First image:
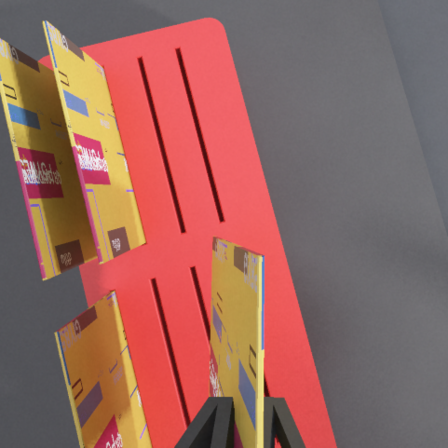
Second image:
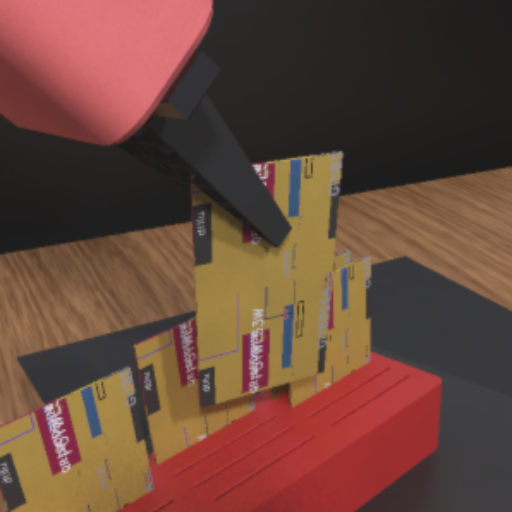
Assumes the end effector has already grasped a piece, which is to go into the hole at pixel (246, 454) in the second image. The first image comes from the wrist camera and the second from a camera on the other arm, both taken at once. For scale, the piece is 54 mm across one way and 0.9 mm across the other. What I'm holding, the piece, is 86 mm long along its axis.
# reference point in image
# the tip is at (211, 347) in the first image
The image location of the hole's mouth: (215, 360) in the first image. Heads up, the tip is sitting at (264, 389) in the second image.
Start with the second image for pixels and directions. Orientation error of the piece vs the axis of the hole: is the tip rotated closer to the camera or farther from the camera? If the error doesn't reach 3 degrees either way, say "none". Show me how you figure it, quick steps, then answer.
Tip at (264, 389)
50 mm back along its center line: (267, 268)
If it were straight, that would be at (253, 263)
The difference has a component of 5.0 px closer to the camera
At about 1.09 px/mm, that's 5.0 / 1.09 = 4.6 mm
Its rear end leans asin(4.6 / 50) = 5° that way, so its tip points farther from the camera
So: Farther
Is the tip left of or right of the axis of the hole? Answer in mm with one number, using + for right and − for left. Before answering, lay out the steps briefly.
Tip at (264, 389), hole at (246, 454)
Gap along the axis ≈ 26.7 mm
Pushed straight in, it lands at (269, 447)
Its miss has a component of 22.8 px right
Scale that way ≈ 2.51 px/mm
Offset = 22.8 / 2.51 = 9.1 mm
So: 9.1
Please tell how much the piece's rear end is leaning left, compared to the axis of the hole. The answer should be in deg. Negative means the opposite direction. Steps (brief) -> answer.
Tip at (264, 389)
50 mm back along its center line: (267, 268)
If it were straight, that would be at (253, 263)
The difference has a component of 13.2 px right
At about 2.92 px/mm, that's 13.2 / 2.92 = 4.5 mm
Its rear end leans asin(4.5 / 50) = 5° that way, so its tip points left
So: -5
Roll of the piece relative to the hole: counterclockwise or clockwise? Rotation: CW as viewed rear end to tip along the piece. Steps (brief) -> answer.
Across its tip, its midline runs from (203, 407) to (320, 372)
Matched to the hole, that would run from (214, 416) to (309, 364)
So it's rolled about 16° clockwise
So: Clockwise
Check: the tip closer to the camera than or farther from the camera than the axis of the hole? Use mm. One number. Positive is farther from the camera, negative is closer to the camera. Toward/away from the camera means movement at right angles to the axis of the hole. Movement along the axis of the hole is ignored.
3.9
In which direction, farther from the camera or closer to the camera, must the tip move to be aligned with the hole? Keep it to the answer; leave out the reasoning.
Closer
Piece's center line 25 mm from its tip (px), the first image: (219, 371)
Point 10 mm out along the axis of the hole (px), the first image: (213, 370)
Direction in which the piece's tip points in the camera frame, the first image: [-0.23, 0.18, 0.96]
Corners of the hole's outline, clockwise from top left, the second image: (195, 484), (291, 426), (293, 427), (197, 486)
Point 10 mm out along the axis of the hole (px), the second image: (244, 433)
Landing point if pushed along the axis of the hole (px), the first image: (217, 324)
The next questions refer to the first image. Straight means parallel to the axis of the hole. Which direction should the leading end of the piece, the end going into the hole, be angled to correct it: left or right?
right
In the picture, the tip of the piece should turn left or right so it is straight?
right
